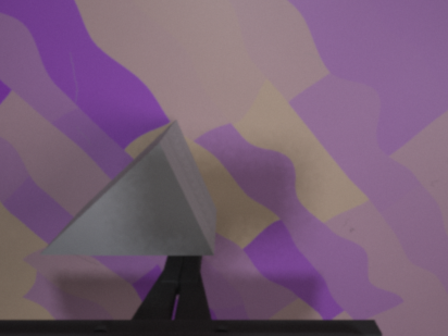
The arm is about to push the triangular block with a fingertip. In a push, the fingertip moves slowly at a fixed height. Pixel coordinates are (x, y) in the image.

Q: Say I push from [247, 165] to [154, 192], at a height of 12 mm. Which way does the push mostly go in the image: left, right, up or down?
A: left

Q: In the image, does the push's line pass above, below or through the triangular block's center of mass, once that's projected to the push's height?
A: Through it

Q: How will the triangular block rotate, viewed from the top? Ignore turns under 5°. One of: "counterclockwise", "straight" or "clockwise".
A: straight
